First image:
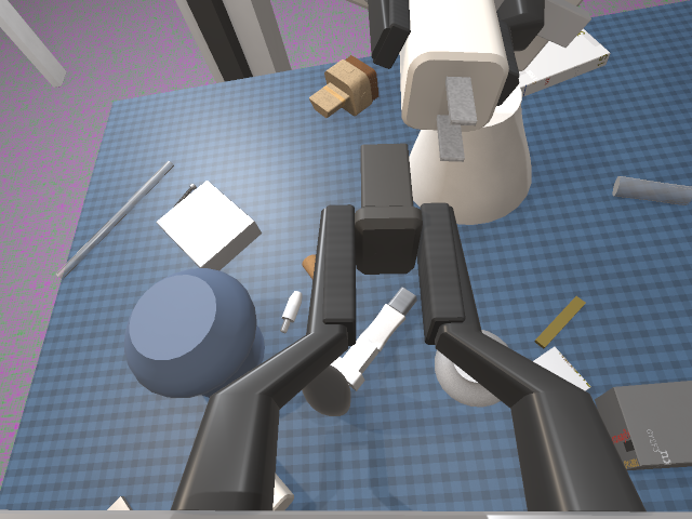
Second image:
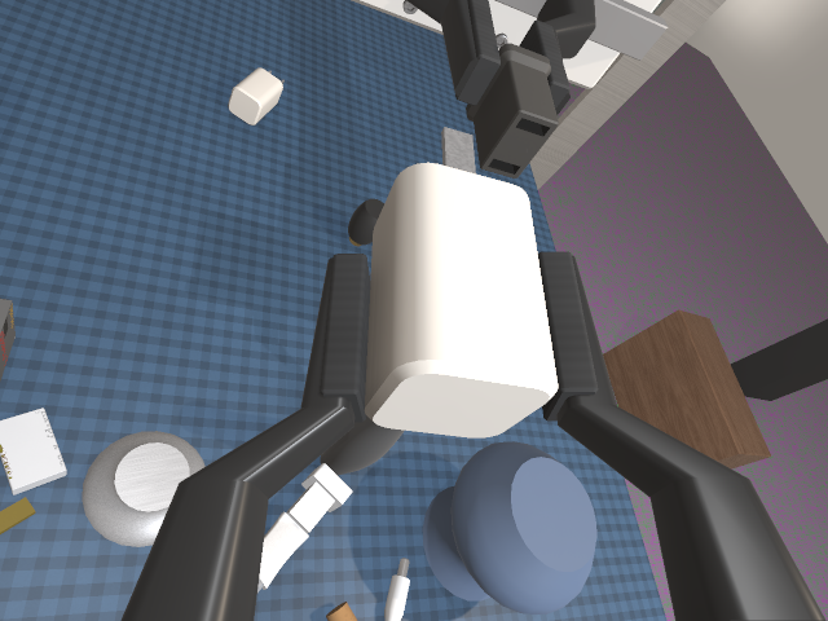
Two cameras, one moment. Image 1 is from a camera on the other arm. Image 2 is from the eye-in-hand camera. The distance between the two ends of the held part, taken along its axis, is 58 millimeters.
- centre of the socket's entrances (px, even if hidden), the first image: (382, 170)
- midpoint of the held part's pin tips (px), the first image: (457, 143)
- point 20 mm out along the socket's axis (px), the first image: (380, 114)
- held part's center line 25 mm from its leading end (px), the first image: (450, 79)
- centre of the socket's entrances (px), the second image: (518, 147)
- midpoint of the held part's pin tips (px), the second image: (445, 154)
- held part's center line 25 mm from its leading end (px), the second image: (449, 246)
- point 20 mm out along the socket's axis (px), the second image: (530, 212)
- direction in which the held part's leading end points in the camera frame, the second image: [0.00, -0.85, 0.53]
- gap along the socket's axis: 9.2 mm
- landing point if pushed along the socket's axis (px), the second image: (442, 125)
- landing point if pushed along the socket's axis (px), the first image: (462, 170)
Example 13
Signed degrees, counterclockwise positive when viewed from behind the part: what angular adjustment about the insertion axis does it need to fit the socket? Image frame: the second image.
-3
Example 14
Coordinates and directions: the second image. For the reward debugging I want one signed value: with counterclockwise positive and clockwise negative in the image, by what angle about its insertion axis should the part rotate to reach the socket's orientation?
-3°
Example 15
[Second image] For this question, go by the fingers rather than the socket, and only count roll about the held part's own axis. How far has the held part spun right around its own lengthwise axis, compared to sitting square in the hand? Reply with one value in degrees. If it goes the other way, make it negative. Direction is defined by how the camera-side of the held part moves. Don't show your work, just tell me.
+20
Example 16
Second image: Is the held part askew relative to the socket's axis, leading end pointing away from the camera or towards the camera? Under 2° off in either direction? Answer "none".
none
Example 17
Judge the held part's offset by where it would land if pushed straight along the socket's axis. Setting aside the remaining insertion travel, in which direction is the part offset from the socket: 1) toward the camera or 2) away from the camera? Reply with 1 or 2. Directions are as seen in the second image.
1
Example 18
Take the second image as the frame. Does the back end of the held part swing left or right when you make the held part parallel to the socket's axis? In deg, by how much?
2° right
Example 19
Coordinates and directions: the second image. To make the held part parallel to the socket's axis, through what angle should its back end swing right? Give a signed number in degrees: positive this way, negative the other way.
+2
